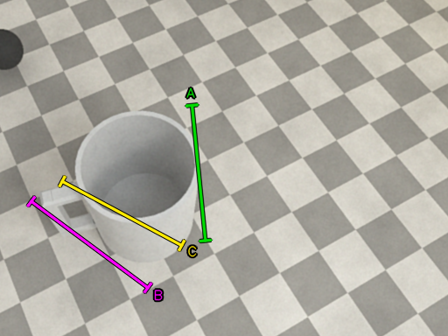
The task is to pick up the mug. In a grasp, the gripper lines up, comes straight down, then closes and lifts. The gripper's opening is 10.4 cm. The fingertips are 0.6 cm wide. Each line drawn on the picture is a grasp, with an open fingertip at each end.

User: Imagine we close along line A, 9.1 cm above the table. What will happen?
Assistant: It slips out as the fingers close.
